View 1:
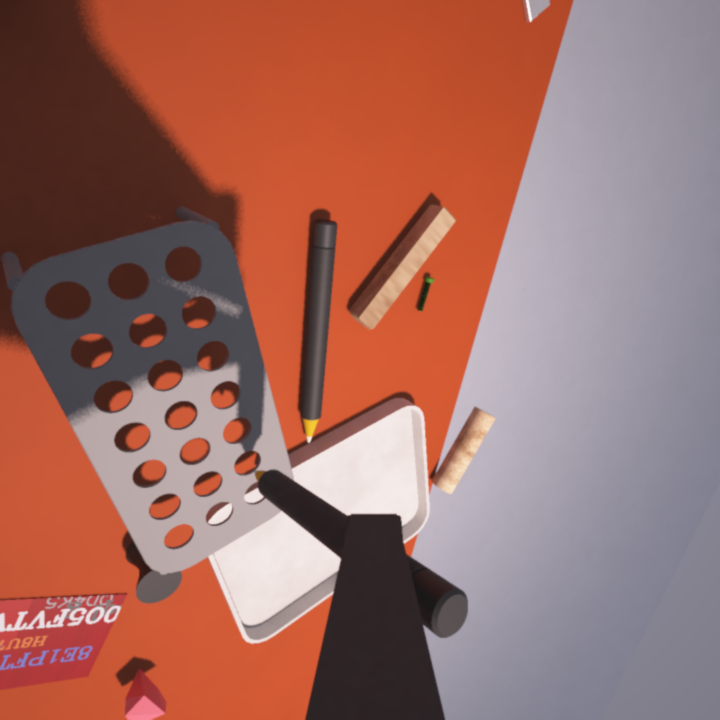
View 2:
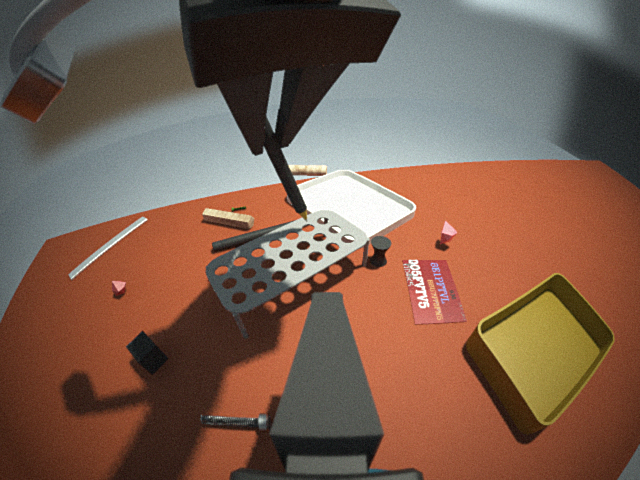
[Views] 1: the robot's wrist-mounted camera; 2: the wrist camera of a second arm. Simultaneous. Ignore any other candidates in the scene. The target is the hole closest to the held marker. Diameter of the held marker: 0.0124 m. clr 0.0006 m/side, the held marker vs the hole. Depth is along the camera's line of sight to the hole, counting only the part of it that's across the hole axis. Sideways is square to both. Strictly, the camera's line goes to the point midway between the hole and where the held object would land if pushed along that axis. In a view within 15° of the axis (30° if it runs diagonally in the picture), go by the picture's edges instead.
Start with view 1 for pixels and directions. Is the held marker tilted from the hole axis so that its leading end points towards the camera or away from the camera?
Away
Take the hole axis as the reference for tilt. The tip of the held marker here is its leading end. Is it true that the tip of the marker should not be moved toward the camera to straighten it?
No
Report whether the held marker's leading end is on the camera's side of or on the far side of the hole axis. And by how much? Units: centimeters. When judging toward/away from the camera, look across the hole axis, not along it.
Camera's side, 0.1 cm
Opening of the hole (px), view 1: [247, 463]
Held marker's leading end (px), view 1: [255, 471]
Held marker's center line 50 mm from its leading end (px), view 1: [305, 508]
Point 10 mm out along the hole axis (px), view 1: [256, 474]
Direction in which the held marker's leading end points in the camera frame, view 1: [-0.55, -0.09, 0.83]
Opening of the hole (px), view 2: [308, 227]
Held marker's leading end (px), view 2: [307, 221]
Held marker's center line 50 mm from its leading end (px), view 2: [289, 184]
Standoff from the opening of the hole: 0.8 cm
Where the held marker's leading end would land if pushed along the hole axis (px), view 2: [307, 228]
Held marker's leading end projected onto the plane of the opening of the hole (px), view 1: [247, 462]
